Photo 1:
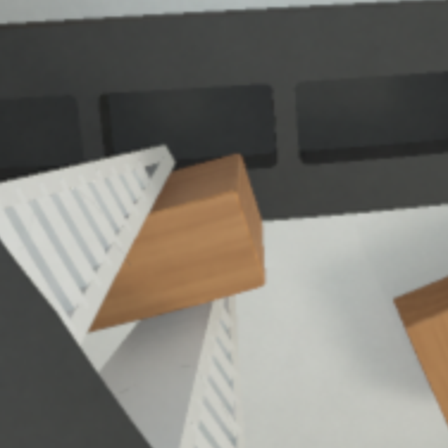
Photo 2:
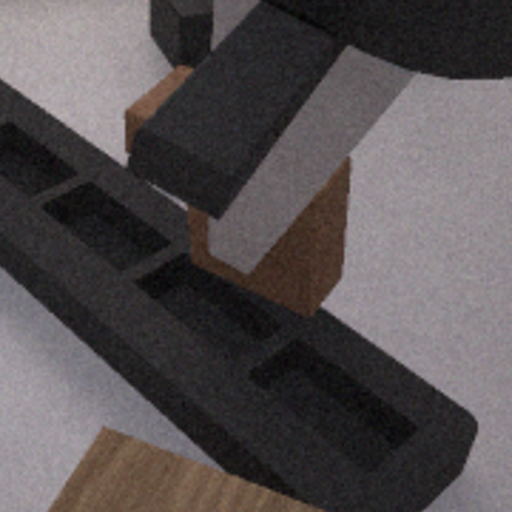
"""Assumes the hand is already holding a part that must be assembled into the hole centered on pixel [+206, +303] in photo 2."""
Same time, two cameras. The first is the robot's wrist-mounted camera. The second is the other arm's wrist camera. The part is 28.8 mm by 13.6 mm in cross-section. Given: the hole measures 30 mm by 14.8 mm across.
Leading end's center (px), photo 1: [171, 213]
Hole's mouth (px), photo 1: [187, 131]
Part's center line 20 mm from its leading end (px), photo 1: [157, 244]
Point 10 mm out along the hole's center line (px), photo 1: [183, 146]
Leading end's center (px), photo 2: [266, 269]
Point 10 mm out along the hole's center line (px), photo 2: [208, 267]
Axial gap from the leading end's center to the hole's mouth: 4.4 mm
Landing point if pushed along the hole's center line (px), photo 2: [264, 285]
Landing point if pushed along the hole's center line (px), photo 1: [173, 205]
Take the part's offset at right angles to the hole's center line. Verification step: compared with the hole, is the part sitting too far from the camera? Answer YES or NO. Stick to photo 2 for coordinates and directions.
YES
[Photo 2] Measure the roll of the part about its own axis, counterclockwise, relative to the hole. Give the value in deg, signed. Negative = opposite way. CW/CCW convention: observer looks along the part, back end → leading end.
+12
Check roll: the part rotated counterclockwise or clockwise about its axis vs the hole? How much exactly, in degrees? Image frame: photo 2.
12° counterclockwise
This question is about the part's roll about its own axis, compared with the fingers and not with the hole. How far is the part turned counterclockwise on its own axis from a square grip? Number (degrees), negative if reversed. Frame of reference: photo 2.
-10
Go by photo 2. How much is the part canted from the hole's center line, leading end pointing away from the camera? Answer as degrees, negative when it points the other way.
+5
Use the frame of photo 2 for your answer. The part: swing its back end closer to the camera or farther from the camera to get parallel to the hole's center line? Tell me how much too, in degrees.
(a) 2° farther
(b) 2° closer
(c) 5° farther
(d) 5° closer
c
